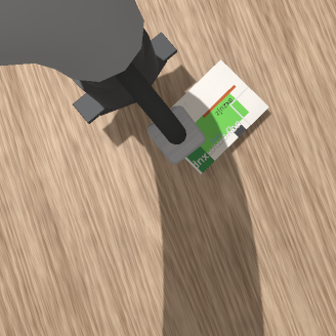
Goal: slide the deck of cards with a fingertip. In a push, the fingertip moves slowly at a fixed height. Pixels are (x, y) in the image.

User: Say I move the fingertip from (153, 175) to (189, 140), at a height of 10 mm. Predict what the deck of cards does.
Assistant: It slides along with almost no turn.
